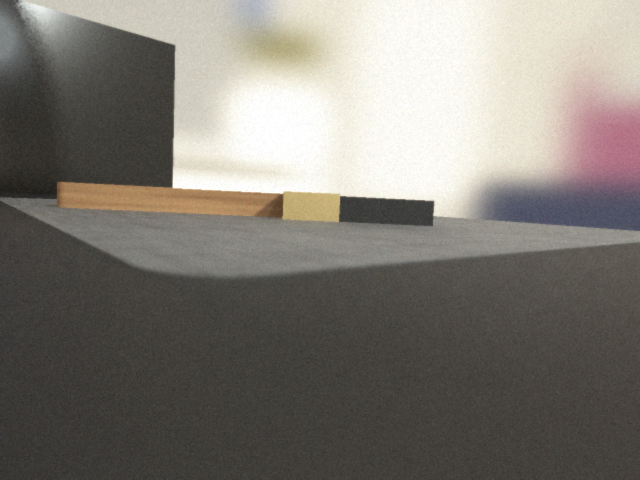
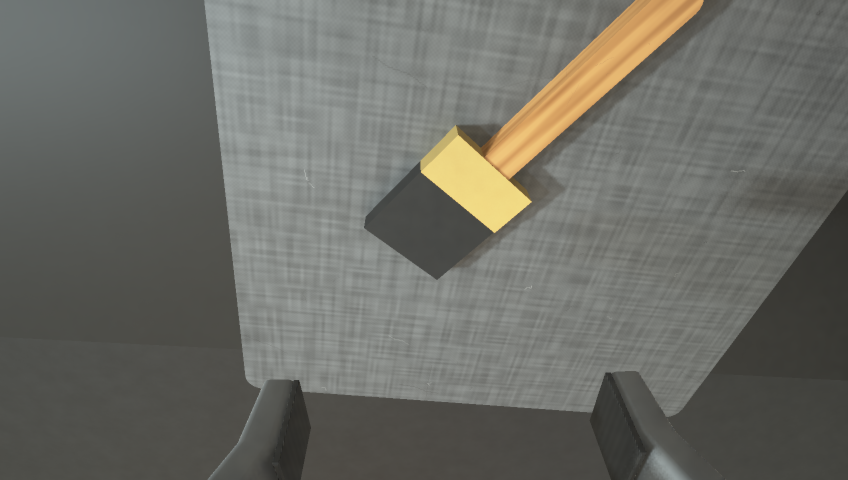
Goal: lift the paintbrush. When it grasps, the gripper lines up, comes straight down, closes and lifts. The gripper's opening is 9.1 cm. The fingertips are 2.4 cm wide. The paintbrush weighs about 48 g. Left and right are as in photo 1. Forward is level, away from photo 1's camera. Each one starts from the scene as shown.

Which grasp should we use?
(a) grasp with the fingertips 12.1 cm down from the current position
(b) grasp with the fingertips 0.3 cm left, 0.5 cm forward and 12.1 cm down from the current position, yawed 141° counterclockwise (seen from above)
(b)

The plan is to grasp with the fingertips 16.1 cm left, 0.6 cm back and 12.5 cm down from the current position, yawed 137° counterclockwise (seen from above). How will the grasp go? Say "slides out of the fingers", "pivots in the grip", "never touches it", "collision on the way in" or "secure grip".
never touches it

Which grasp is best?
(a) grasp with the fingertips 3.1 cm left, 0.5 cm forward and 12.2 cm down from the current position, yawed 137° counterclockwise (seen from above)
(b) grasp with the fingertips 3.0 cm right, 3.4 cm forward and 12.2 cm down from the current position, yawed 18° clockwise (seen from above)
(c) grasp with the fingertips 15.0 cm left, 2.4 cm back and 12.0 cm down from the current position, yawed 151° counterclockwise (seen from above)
(a)

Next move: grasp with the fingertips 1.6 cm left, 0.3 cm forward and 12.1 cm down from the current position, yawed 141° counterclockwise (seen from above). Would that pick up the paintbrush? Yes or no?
Yes

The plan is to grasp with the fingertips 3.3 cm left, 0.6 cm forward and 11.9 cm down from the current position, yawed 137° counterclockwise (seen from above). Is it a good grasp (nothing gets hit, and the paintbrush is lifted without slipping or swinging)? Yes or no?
Yes

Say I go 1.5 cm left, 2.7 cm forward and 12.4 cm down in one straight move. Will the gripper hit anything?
Yes

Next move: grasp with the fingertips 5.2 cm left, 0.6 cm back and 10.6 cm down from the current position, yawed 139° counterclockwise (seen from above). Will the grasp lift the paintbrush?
No.

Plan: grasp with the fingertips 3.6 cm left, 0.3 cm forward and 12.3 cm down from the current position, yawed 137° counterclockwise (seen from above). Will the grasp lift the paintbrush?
Yes.

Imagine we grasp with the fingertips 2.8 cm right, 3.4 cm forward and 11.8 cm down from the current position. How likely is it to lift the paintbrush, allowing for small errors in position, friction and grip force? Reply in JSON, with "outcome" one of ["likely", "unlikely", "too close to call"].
{"outcome": "unlikely"}

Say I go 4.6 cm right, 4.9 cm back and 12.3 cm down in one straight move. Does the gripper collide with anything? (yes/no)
yes

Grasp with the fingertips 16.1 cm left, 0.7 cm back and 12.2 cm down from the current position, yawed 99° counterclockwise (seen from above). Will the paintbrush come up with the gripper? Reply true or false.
false

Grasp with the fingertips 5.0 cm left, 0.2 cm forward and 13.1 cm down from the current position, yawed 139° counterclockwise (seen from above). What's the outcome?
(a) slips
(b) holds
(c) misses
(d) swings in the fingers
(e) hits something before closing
e

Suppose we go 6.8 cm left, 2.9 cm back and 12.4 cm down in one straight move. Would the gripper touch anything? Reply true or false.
true
